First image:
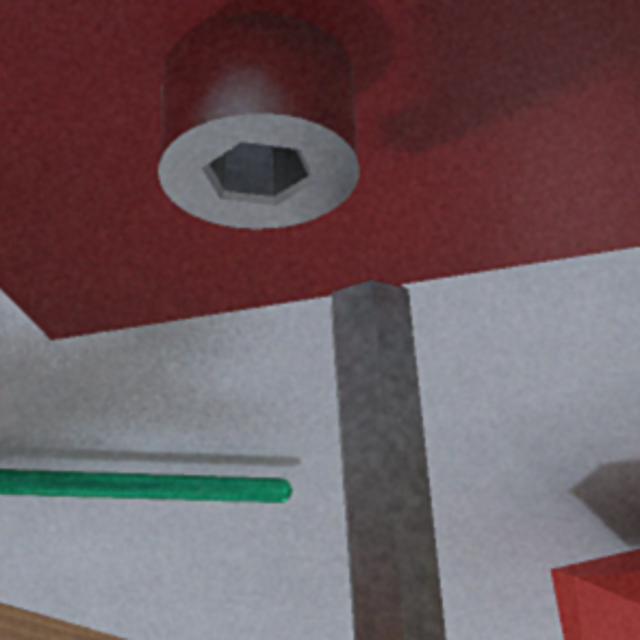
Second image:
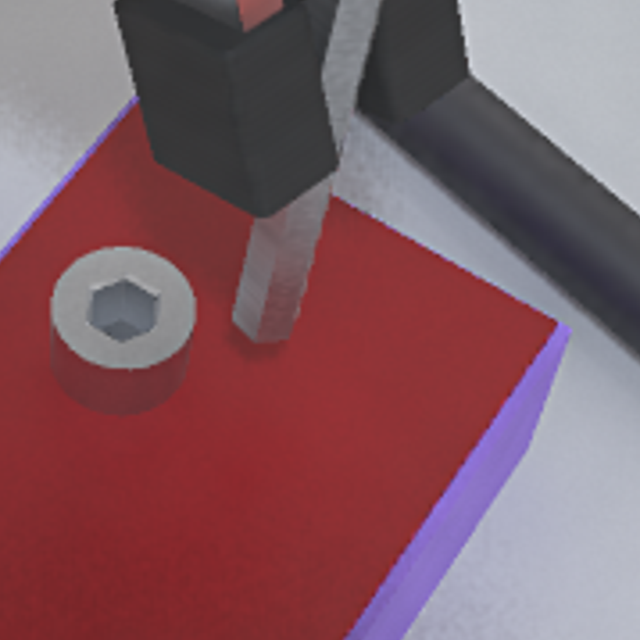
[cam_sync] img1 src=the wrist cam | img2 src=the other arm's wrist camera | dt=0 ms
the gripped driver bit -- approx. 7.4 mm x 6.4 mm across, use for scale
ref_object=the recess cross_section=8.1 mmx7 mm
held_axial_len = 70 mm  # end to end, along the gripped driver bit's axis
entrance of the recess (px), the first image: (259, 175)
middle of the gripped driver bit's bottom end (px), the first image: (368, 296)
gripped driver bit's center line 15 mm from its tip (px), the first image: (383, 464)
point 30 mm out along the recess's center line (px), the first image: (264, 551)
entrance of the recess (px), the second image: (123, 307)
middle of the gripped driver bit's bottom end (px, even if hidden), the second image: (264, 317)
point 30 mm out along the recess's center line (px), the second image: (139, 145)
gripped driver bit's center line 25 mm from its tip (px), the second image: (297, 185)
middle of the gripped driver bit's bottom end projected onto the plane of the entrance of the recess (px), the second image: (260, 338)
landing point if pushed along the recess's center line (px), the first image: (366, 253)
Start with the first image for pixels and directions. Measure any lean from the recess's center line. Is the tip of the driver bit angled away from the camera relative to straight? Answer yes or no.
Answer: no
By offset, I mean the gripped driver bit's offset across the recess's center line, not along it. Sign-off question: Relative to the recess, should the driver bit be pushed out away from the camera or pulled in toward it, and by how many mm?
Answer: In toward the camera, 12.7 mm
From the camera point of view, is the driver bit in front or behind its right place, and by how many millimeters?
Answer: Behind, 12.7 mm
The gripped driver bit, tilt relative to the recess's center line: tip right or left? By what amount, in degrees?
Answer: 1 degree left
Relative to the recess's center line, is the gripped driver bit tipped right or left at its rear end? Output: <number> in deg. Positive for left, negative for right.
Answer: -1
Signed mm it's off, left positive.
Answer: -8.5 mm
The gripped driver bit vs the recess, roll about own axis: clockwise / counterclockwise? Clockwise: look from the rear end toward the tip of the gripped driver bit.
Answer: clockwise
